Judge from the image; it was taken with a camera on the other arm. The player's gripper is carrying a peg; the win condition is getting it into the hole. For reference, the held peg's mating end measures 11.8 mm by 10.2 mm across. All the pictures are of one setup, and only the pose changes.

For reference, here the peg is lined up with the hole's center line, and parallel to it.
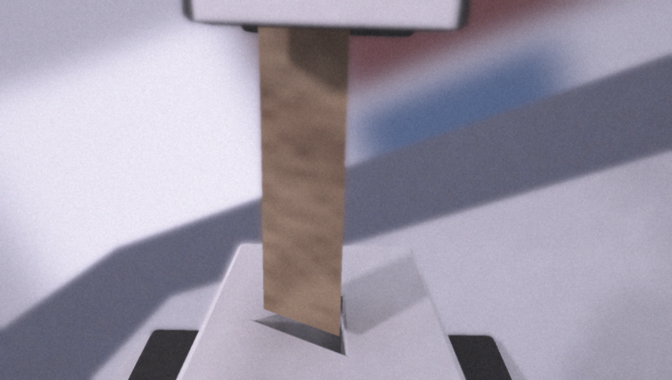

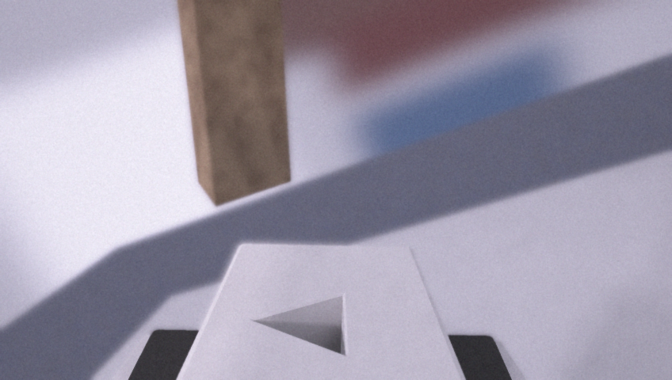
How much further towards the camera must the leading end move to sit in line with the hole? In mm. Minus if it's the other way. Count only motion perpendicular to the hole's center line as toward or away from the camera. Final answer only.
-3
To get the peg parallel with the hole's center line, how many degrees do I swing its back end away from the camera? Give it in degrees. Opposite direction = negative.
-2
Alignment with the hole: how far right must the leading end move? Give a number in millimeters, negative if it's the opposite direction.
10
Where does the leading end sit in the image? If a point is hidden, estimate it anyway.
[235, 189]
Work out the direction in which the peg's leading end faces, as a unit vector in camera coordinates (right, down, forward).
[0.03, 0.96, 0.27]

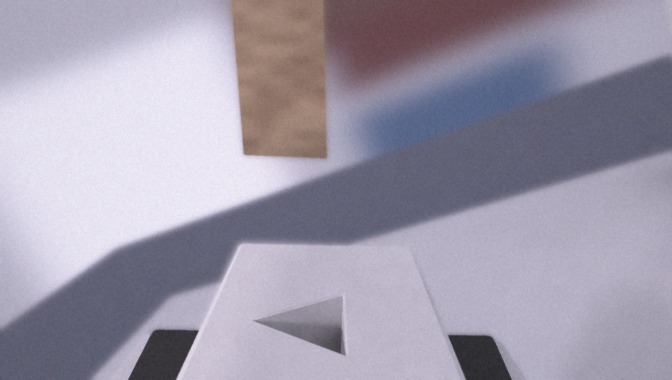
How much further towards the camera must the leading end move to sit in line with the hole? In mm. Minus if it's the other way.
7
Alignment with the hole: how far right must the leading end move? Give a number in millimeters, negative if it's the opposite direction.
3
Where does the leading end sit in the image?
[293, 151]
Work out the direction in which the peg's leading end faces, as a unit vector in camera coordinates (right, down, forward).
[0.02, 0.96, 0.29]

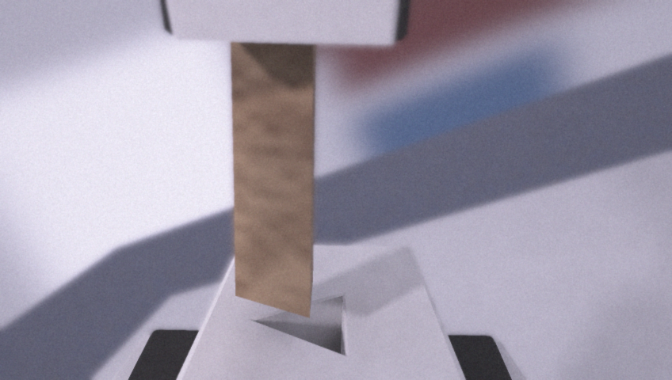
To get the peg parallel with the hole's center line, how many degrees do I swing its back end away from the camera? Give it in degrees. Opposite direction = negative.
-5
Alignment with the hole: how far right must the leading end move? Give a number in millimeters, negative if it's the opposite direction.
4
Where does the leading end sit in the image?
[286, 296]
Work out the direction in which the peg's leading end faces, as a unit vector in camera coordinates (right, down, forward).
[-0.02, 0.98, 0.21]

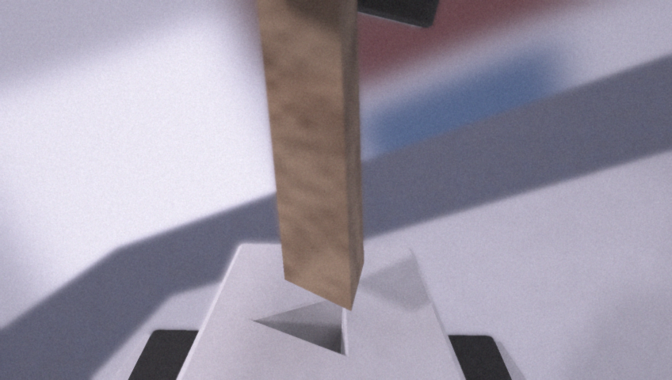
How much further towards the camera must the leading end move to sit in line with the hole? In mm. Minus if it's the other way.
0
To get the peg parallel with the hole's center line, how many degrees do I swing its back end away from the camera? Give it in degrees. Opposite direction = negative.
4
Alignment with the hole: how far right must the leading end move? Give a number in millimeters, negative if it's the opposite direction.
-3
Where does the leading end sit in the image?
[333, 282]
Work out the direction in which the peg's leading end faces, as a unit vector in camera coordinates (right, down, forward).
[0.05, 0.93, 0.37]

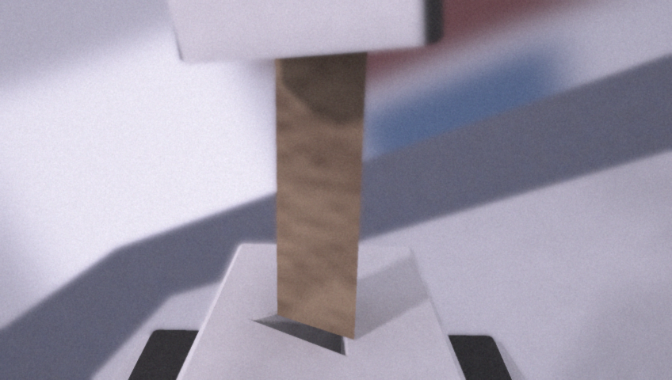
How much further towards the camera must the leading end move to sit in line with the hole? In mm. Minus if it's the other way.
1
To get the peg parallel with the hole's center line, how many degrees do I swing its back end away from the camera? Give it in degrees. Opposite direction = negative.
0
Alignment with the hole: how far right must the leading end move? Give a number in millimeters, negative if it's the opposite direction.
-2
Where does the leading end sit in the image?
[326, 314]
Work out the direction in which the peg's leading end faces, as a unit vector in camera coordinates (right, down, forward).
[-0.03, 0.96, 0.29]

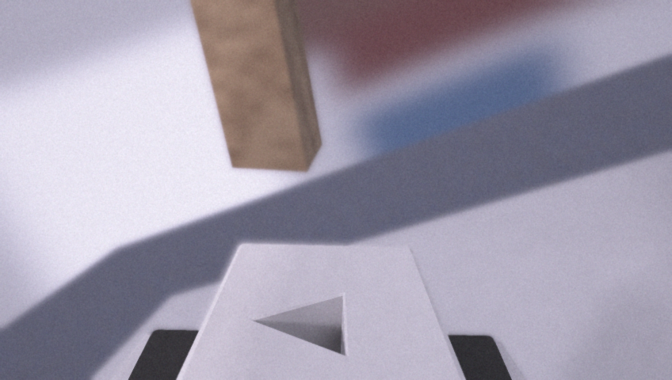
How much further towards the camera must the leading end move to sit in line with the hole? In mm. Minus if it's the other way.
-3
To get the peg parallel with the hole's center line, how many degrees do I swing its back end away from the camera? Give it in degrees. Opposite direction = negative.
1
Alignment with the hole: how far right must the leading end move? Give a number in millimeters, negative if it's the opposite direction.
3
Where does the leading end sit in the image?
[287, 160]
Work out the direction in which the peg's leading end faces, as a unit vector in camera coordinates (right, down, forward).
[0.17, 0.93, 0.32]

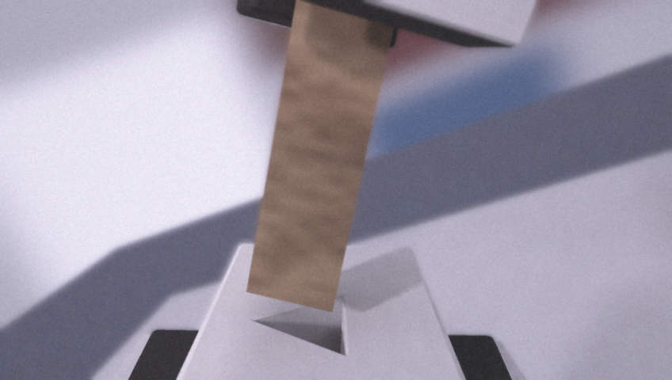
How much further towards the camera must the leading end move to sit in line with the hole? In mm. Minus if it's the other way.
2
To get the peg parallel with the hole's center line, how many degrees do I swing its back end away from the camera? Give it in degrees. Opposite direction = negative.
-4
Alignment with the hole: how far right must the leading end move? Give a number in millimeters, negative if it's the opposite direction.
3
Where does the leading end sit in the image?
[293, 291]
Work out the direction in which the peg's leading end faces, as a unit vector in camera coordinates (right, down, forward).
[-0.20, 0.96, 0.21]
